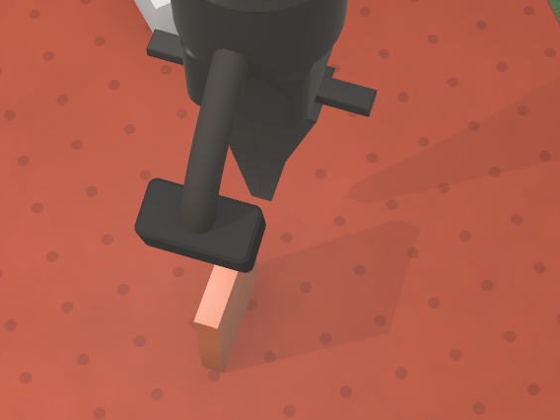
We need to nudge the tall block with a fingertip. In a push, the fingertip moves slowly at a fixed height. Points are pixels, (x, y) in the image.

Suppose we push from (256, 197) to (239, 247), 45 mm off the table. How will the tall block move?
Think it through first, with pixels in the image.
In the image, it goes mostly down.
The center of mass is at (227, 297). Projected to the push's height, it's at (227, 290).
The push's line passes through the center of mass.
Pushing down, through the center of mass, slides it with almost no turn.
Answer: It slides along with almost no turn.
